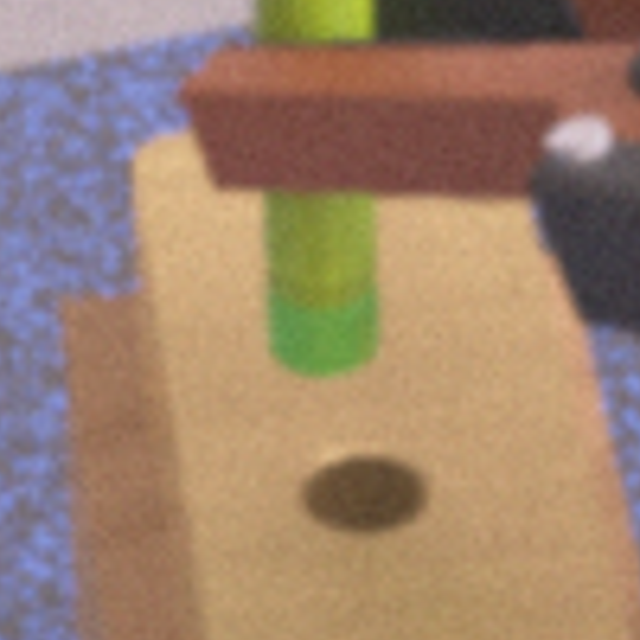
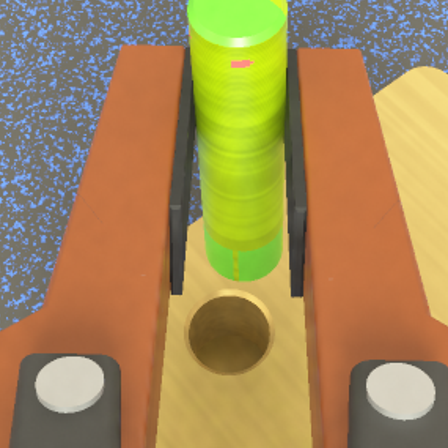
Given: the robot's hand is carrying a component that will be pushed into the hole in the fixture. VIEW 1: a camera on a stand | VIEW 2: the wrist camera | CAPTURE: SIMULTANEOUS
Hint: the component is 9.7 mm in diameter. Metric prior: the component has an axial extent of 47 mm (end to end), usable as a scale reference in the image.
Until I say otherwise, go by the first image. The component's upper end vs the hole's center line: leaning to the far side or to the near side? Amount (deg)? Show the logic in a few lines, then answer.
Bottom at [324, 346]
30 mm back along its center line: [313, 67]
If it were straight, that would be at [317, 64]
The difference has a component of 2.9 px to the near side
At about 7.22 px/mm, that's 2.9 / 7.22 = 0.4 mm
Its upper end leans asin(0.4 / 30) = 1° that way, so its bottom points to the far side
Answer: near side, 1°

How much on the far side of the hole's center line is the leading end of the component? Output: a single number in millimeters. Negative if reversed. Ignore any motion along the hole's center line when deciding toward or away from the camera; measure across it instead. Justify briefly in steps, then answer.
The first image: bottom at [324, 346], hole at [365, 488]
The second image: bottom at [244, 248], hole at [229, 331]
Let g be the gap along the axis, d the offset away from the first image's camera, and s the offset to the right in the first image
s ≈ -3.3 mm
In the first image it looks 12.1 mm out along the axis: 0.76 g + 0.65 d = 12.1
In the second image it looks 2.0 mm across the axis (right is positive): 0.85 d + 0.53 s = 2.0
Solving: g = 12.1 mm, d = 4.4 mm
Answer: 4.4

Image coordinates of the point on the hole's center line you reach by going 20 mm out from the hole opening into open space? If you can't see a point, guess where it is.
[361, 305]

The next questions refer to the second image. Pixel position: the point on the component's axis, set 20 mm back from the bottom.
[241, 159]

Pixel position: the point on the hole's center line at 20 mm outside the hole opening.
[228, 254]

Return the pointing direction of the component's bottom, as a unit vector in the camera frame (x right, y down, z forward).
[0.02, 0.67, 0.74]

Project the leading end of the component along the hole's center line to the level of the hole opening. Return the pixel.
[243, 294]

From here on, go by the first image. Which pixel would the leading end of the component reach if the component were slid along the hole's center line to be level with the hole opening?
[326, 455]

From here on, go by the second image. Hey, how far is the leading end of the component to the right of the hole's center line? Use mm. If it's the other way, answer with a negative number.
1.9

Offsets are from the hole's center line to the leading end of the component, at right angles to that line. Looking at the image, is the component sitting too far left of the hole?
No

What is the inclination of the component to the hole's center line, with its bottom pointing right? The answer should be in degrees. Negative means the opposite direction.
1
